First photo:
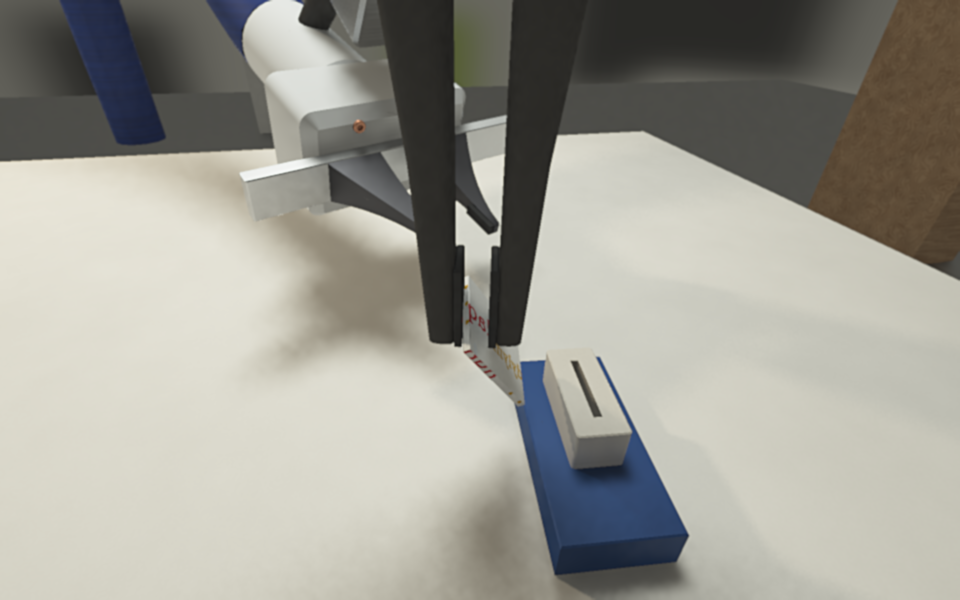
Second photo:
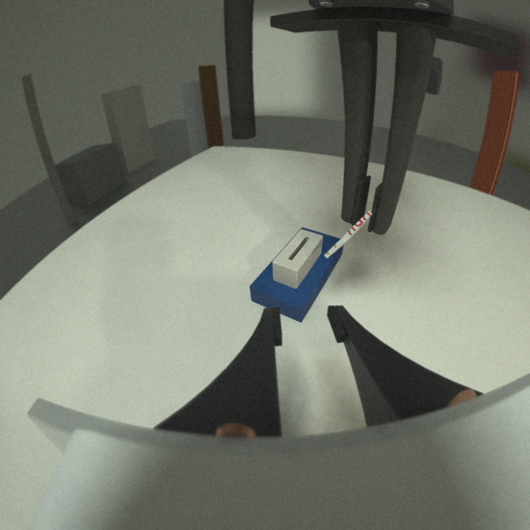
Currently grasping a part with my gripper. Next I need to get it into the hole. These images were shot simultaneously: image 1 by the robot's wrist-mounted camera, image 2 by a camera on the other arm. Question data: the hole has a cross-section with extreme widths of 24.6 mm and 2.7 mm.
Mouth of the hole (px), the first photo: [585, 386]
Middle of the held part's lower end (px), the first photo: [517, 369]
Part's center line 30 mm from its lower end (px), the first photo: [469, 315]
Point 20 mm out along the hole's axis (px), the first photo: [595, 335]
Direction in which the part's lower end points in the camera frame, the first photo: [0.47, 0.56, 0.68]
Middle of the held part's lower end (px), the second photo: [333, 250]
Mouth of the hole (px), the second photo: [299, 247]
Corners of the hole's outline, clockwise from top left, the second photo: [306, 236], [309, 237], [291, 260], [287, 258]
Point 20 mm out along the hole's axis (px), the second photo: [300, 218]
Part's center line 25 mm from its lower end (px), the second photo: [365, 219]
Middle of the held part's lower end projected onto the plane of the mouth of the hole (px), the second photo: [332, 260]
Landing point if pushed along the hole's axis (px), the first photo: [516, 387]
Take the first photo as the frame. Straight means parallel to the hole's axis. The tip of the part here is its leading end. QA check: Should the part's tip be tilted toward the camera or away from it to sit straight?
The tip should be tilted 23° toward the camera.
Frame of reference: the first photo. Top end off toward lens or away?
toward
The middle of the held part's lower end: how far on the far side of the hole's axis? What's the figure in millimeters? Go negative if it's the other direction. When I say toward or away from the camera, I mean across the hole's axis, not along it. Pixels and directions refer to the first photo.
-5.4
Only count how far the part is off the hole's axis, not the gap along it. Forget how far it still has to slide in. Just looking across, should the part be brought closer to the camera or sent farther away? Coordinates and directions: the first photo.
farther away
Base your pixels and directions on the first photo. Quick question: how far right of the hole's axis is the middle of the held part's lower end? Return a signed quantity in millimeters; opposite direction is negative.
-20.7
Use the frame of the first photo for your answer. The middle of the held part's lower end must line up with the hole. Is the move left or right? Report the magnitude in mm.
Right, 20.7 mm
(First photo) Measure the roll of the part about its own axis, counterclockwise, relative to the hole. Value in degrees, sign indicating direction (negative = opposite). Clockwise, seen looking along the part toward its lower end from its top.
-8
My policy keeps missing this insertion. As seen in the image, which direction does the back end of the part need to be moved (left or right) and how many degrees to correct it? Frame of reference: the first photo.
Right, 24 degrees
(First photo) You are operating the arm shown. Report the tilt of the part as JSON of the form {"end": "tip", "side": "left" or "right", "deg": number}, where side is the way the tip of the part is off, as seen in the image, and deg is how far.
{"end": "tip", "side": "right", "deg": 24}
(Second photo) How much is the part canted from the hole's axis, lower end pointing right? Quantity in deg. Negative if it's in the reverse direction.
-33
